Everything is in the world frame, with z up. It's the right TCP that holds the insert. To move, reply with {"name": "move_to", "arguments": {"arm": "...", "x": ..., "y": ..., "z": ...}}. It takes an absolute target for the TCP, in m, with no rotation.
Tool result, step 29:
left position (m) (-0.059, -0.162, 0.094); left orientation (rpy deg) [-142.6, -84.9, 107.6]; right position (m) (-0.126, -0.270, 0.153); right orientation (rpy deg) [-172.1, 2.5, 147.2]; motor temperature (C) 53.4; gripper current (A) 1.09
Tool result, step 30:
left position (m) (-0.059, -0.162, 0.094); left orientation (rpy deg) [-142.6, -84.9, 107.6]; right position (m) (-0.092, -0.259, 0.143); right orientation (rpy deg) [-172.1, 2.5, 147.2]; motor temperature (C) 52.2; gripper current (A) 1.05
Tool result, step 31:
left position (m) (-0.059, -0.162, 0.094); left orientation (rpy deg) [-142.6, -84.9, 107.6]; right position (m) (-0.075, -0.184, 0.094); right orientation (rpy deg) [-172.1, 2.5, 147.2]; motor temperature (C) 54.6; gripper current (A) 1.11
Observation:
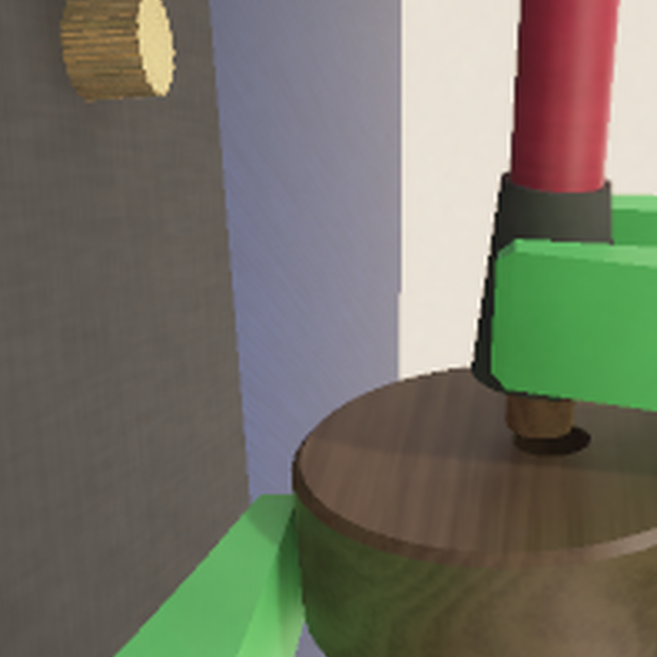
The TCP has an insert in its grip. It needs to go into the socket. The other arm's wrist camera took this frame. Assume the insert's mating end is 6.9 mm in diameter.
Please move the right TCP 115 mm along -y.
{"name": "move_to", "arguments": {"arm": "right", "x": -0.075, "y": -0.299, "z": 0.094}}
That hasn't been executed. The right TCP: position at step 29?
(-0.126, -0.270, 0.153)
